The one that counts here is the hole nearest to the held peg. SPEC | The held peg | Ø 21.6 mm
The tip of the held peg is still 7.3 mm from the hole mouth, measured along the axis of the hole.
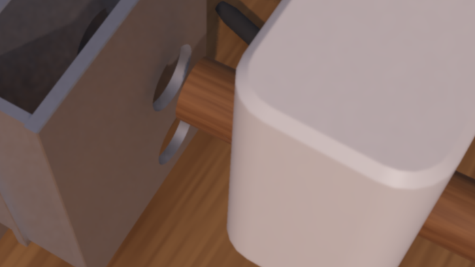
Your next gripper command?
It's lined up and straight, so guide it straight in.
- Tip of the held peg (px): [192, 87]
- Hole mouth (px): [172, 78]
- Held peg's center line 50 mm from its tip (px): [339, 157]
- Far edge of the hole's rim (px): [181, 83]
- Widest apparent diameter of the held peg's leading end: 69 px
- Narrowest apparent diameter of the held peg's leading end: 18 px
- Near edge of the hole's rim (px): [162, 73]
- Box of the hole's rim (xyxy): [152, 44, 191, 111]
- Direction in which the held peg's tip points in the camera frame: [-0.86, -0.44, 0.26]
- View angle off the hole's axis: 73 degrees
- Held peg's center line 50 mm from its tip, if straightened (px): [337, 160]
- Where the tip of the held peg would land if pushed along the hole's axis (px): [172, 78]
